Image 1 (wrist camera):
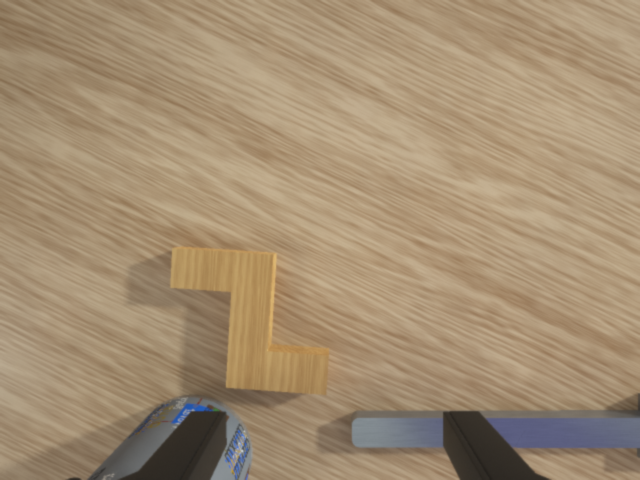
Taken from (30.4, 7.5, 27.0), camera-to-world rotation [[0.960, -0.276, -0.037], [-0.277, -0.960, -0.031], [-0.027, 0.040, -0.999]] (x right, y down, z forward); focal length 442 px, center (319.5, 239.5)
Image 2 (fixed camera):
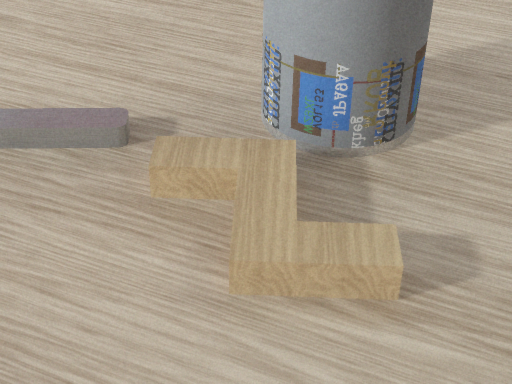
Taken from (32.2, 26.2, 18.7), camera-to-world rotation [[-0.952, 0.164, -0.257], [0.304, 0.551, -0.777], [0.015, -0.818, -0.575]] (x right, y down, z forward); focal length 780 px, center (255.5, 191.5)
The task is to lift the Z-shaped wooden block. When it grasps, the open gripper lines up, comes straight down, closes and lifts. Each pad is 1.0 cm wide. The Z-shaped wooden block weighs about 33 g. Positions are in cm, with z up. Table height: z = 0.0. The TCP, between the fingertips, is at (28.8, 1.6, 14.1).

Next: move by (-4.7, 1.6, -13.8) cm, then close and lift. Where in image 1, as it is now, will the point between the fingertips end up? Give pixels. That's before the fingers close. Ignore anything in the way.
(252, 318)

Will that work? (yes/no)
yes
